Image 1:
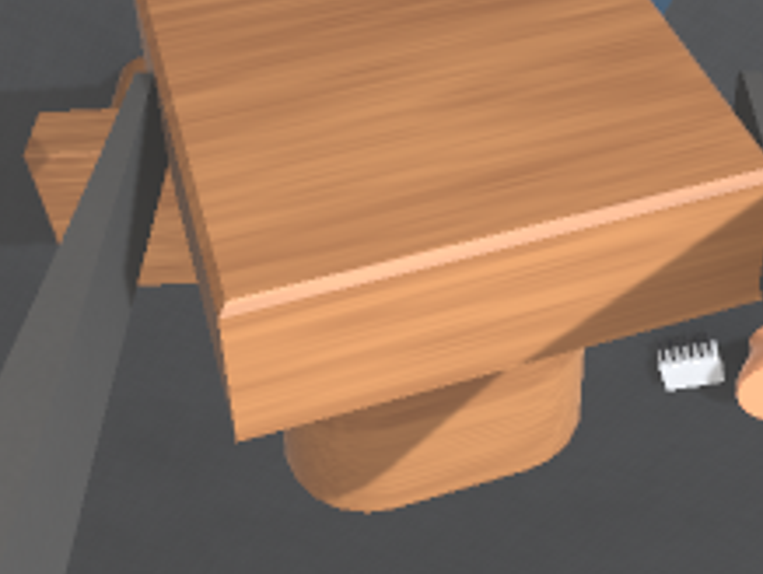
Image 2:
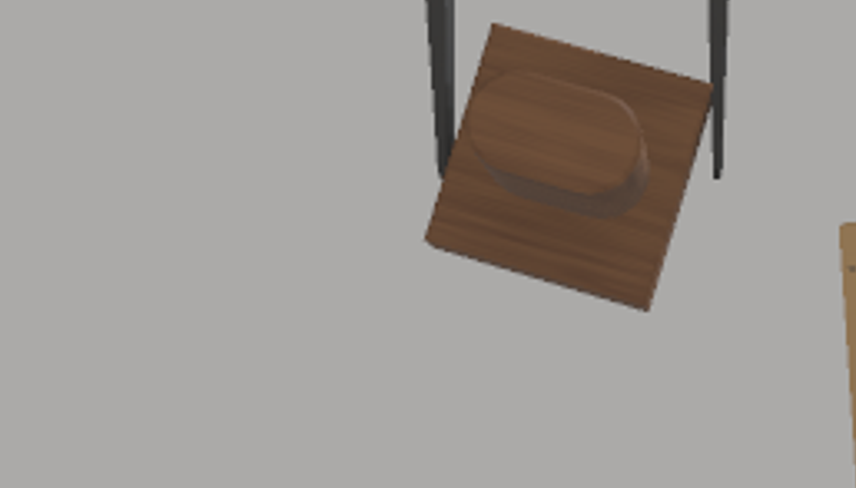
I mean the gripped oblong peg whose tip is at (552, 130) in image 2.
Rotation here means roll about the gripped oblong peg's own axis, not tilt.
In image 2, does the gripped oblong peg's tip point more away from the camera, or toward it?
toward
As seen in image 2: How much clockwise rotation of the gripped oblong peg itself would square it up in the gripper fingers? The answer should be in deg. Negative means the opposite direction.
-18
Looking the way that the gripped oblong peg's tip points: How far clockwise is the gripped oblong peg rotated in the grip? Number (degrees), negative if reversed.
-18
